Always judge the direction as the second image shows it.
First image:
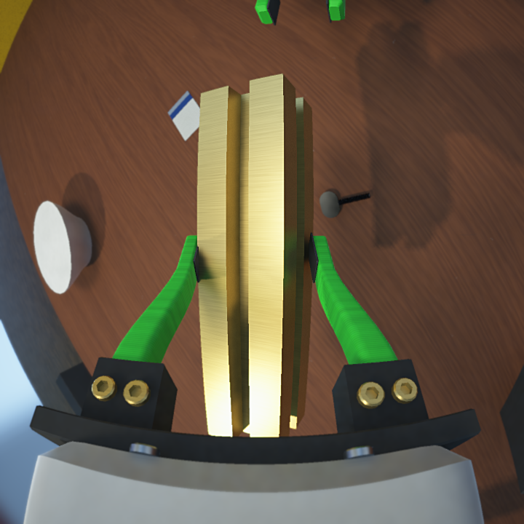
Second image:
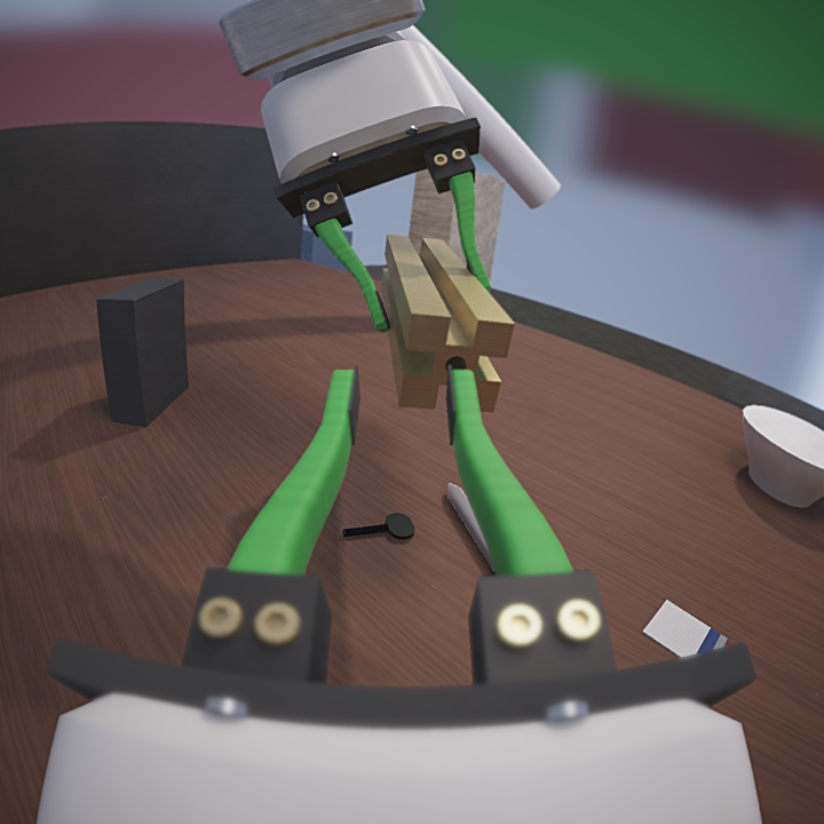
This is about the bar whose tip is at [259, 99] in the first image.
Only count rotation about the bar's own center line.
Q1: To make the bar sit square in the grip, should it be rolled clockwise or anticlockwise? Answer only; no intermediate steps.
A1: Anticlockwise

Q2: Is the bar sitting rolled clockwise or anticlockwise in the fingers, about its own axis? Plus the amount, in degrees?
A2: Clockwise, 26.0 deg
